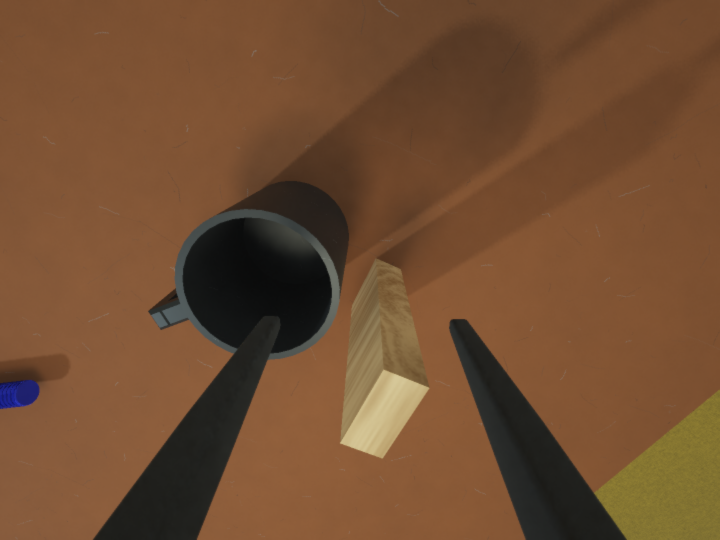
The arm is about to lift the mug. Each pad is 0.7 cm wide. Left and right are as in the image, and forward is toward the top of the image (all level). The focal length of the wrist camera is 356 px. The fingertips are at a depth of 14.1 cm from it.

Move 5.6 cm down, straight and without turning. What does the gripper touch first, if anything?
Nothing

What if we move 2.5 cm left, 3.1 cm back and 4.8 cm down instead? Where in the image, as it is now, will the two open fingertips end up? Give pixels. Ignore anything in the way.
[258, 326] and [379, 328]
